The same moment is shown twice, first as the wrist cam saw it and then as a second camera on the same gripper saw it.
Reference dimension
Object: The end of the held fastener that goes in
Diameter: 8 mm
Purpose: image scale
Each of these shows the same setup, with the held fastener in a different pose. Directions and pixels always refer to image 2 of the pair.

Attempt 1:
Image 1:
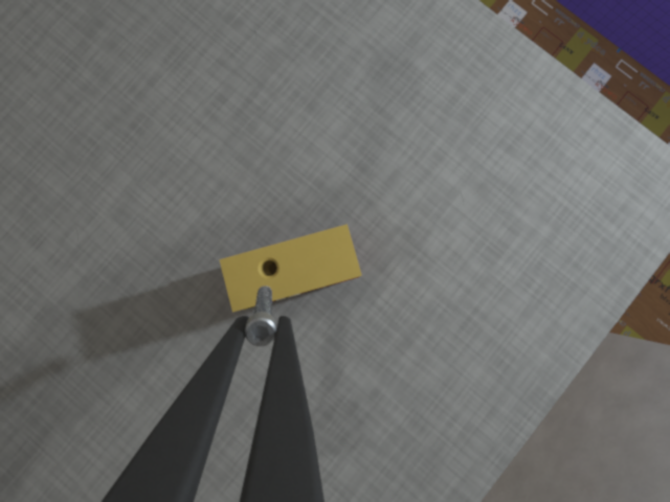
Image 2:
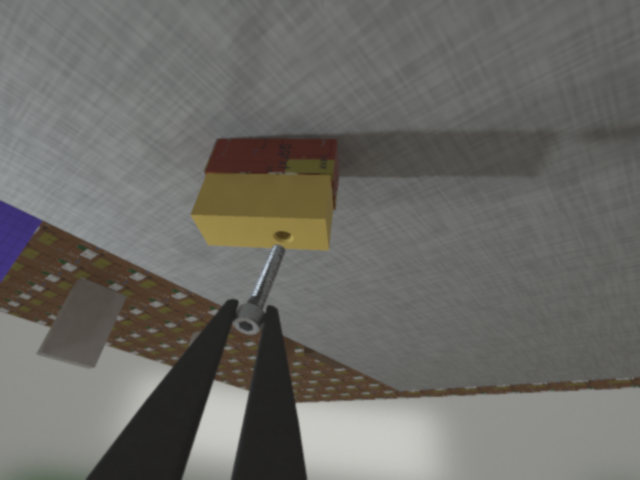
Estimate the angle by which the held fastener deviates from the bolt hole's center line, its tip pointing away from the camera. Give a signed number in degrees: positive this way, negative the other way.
16
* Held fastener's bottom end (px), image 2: (278, 249)
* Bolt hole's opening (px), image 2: (283, 237)
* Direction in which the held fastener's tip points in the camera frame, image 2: [0.19, -0.60, 0.78]

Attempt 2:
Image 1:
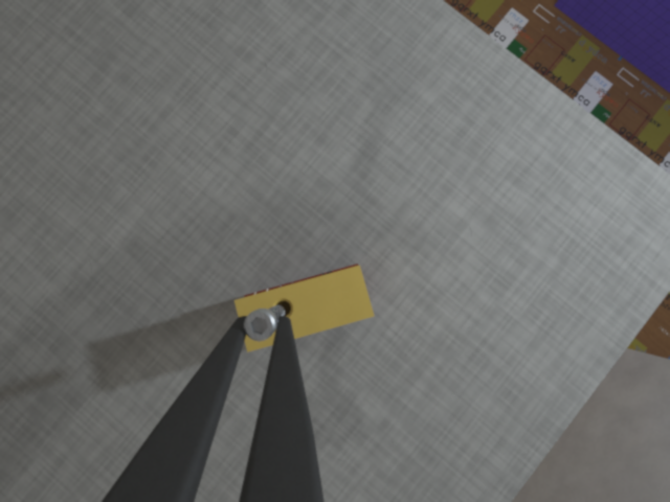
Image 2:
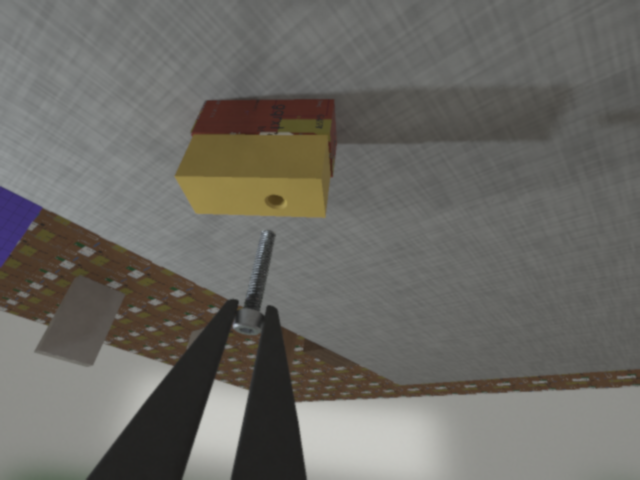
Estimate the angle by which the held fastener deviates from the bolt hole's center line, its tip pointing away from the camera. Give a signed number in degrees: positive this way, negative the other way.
0
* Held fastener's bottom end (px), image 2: (268, 233)
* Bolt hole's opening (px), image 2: (275, 202)
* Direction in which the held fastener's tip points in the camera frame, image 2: [0.11, -0.81, 0.57]

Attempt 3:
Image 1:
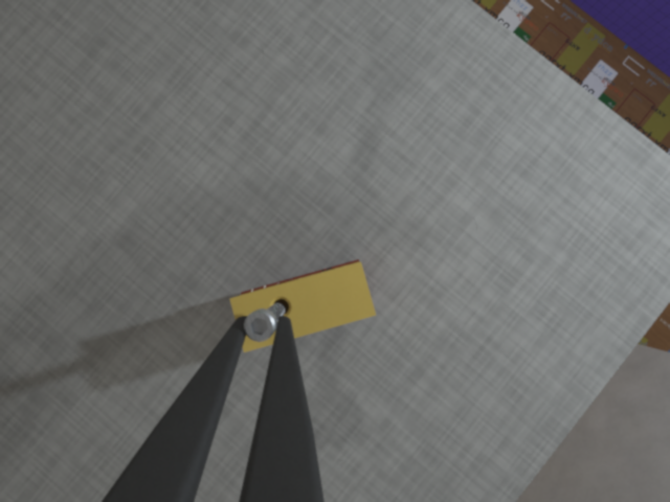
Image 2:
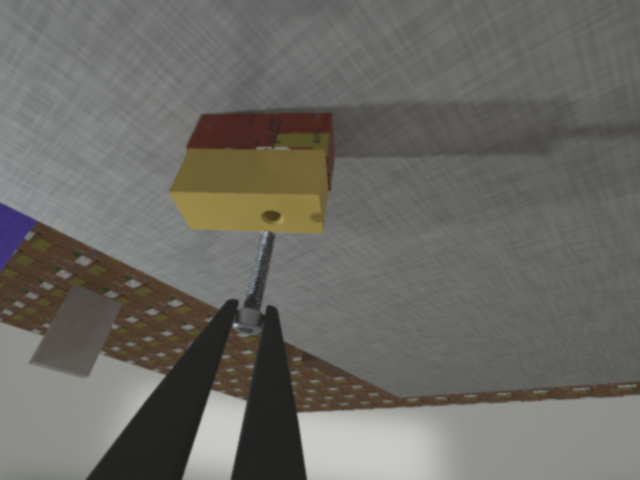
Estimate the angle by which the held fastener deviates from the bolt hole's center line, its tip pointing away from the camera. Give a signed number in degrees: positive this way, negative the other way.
0
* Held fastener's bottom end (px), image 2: (268, 234)
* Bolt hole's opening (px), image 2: (272, 217)
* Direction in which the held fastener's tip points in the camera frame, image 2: [0.10, -0.80, 0.59]

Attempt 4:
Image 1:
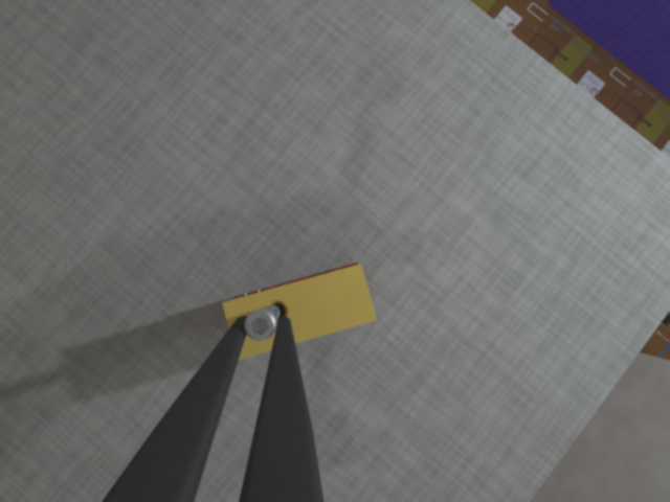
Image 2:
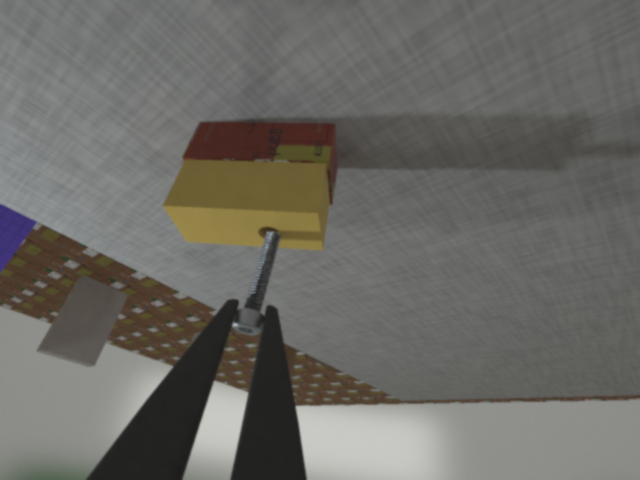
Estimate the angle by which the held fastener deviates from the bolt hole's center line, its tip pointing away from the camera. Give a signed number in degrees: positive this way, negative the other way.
0
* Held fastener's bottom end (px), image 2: (273, 235)
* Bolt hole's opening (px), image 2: (270, 233)
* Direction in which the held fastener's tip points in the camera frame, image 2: [0.16, -0.80, 0.58]
